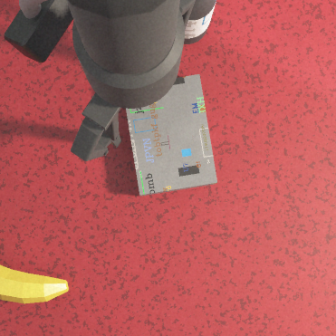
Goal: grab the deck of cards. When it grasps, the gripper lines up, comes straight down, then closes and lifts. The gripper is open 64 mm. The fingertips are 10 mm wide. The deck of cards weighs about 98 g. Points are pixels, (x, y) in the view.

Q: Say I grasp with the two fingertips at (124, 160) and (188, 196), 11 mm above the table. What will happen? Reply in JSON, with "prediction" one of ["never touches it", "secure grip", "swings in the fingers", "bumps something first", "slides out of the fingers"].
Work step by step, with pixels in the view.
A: Way in: clear.
The fingers overlap it by 9 mm from their tips.
They meet a corner or a slope.
That's too steep for friction to hold.
Answer: {"prediction": "slides out of the fingers"}
